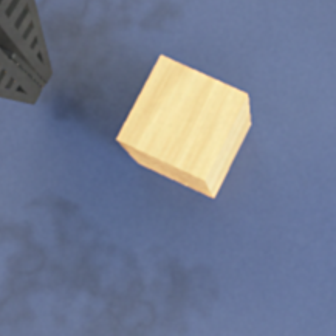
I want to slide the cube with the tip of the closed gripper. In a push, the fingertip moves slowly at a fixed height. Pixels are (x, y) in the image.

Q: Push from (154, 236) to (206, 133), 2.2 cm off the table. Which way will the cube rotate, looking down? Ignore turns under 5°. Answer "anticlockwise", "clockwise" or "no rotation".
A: anticlockwise
